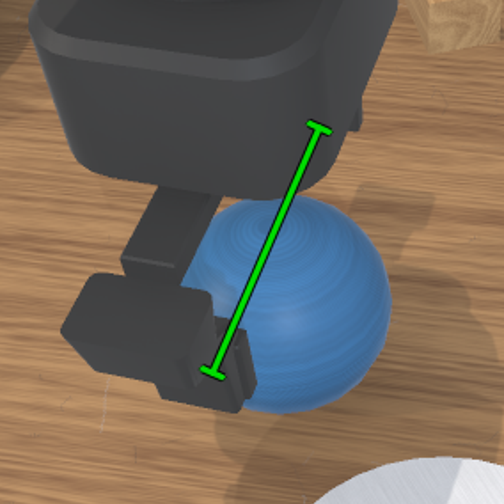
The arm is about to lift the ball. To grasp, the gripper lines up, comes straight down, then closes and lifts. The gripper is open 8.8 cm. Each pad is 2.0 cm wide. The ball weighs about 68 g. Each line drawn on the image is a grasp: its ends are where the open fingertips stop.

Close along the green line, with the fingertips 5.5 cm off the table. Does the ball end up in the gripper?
No
